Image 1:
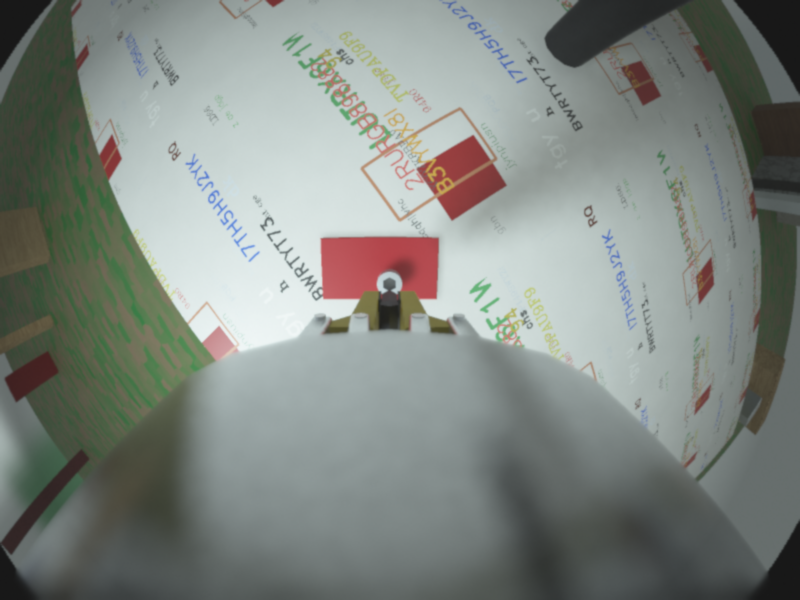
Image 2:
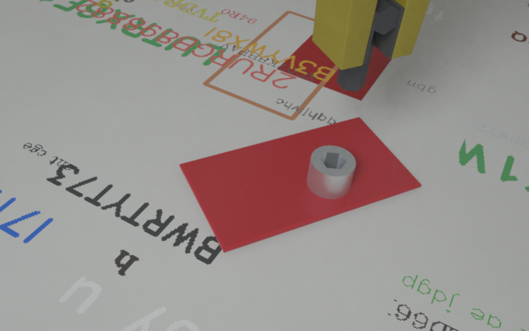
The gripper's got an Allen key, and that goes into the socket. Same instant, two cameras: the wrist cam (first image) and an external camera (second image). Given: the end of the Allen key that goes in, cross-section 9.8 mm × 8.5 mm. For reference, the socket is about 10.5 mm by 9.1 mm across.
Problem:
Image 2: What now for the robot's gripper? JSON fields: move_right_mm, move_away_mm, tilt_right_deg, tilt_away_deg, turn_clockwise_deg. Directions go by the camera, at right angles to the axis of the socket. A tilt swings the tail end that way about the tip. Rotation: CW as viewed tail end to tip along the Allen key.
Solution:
{"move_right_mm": 0.0, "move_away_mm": 0.0, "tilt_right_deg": 0, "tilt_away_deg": 0, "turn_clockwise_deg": 0}
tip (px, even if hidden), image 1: (389, 297)
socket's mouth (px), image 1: (389, 284)
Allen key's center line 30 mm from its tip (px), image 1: (389, 312)
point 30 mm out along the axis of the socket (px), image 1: (389, 294)
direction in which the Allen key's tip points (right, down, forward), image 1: [-0.01, -0.29, 0.96]
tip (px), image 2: (350, 84)
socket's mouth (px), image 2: (333, 160)
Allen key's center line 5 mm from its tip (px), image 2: (352, 72)
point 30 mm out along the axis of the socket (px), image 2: (346, 99)
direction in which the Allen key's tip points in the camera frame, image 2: [-0.07, 0.72, 0.69]
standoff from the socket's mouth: 36.4 mm
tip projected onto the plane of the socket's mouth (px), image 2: (333, 160)
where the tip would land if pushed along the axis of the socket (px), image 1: (389, 284)
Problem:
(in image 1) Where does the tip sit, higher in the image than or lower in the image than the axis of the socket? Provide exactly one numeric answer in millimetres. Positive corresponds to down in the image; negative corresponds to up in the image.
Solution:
0.0
